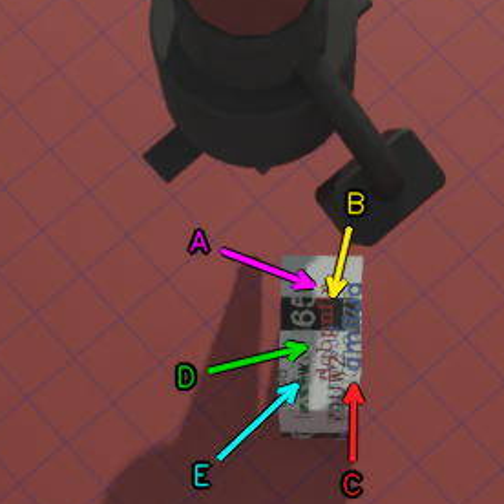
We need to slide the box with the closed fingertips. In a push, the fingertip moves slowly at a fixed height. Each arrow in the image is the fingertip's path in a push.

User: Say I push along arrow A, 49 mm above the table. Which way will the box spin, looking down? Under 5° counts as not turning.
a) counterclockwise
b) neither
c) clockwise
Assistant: c
